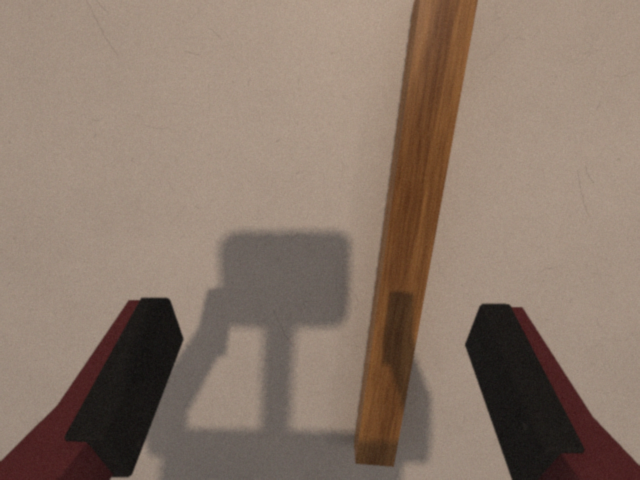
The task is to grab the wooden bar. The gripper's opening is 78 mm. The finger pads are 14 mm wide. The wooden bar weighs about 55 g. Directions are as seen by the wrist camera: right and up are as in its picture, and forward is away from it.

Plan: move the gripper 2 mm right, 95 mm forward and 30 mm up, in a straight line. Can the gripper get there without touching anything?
No

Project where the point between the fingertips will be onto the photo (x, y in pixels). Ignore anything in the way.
(325, 225)
